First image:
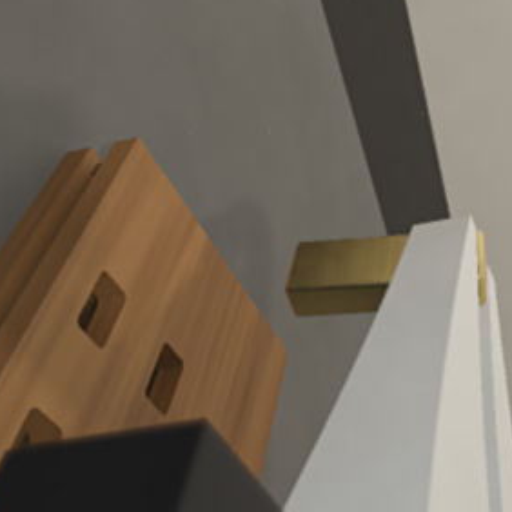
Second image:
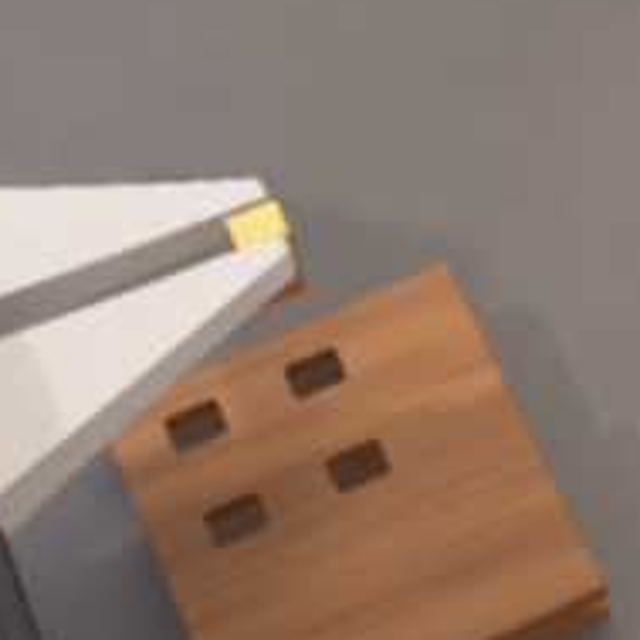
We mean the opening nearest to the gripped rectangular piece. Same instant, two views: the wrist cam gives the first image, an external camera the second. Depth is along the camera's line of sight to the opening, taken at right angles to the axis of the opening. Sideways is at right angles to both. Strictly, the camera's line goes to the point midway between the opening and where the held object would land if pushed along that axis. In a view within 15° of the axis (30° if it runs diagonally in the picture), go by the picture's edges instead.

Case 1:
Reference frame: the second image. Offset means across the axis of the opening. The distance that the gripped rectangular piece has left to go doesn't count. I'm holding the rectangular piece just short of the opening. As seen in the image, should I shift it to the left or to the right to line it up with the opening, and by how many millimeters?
To the right, 2.4 mm

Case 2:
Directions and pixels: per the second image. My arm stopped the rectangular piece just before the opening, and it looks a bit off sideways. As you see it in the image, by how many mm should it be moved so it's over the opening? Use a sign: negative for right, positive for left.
-2.4 mm

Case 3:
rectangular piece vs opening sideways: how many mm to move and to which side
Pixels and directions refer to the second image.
2.4 mm, right

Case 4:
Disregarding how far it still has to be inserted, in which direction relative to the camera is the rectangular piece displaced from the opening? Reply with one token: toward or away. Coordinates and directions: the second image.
away

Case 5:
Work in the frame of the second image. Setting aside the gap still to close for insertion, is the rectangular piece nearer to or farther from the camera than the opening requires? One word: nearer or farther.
farther

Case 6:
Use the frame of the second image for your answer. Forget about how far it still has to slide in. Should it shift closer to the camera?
Yes

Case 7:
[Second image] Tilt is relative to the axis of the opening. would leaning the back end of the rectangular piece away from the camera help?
yes

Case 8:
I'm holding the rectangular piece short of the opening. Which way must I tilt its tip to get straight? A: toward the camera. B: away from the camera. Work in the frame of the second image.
A

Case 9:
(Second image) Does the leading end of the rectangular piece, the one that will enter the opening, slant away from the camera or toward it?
away
